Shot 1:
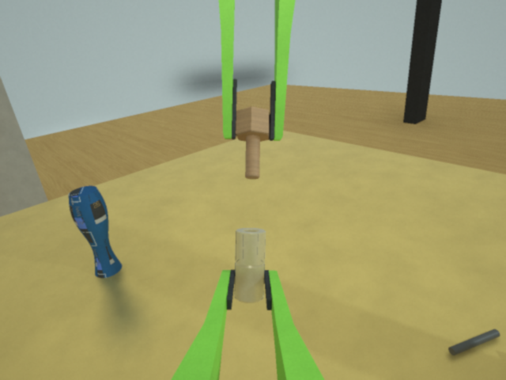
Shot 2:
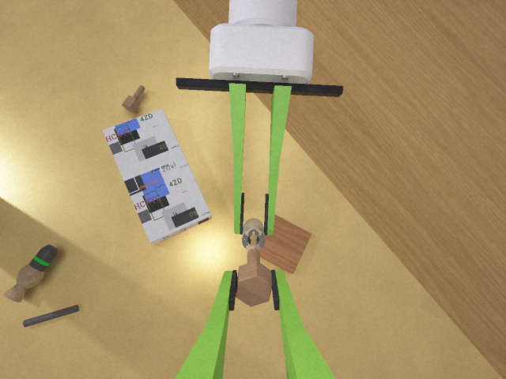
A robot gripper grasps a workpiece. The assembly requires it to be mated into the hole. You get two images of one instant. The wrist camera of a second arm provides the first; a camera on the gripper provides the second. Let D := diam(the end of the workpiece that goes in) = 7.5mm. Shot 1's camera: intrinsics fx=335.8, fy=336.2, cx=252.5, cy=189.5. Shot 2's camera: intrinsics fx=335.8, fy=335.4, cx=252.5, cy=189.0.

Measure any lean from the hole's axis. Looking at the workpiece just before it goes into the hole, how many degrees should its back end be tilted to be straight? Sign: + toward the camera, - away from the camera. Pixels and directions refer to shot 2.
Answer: +13°
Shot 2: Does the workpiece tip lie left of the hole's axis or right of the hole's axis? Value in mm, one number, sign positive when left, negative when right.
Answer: 0.1
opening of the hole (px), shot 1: (250, 230)
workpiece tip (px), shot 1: (252, 178)
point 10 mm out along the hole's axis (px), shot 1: (251, 211)
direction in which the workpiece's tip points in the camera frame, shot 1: [-0.01, 0.99, -0.17]
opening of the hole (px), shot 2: (253, 240)
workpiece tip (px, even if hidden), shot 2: (253, 253)
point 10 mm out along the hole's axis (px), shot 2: (253, 245)
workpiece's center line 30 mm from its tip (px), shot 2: (253, 285)
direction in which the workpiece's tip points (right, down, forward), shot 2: [0.00, -0.36, 0.93]
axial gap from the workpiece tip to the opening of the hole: 27.1 mm
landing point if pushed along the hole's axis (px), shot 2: (253, 240)
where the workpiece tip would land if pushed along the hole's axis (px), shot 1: (251, 230)
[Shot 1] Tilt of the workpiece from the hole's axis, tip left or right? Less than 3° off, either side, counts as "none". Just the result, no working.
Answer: none
